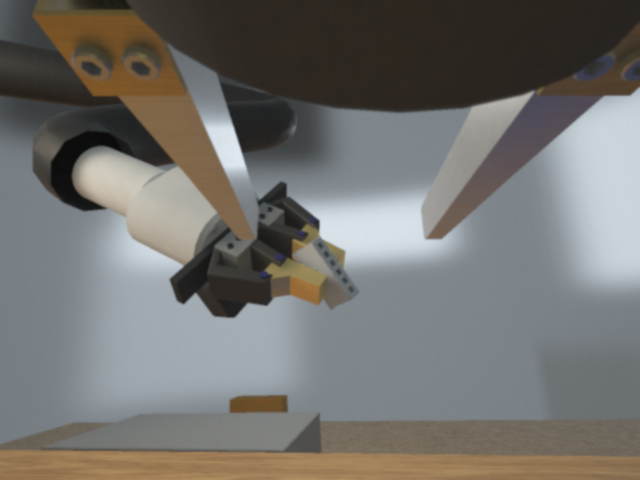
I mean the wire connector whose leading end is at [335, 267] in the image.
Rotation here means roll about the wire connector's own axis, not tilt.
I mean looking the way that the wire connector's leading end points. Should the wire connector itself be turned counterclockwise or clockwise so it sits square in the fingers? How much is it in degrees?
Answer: clockwise, 12 degrees

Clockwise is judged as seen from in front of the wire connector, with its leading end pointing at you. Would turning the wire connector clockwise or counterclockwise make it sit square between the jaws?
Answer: counterclockwise

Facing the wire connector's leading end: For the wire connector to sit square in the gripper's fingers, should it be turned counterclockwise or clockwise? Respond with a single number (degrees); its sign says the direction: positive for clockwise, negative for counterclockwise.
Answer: -12
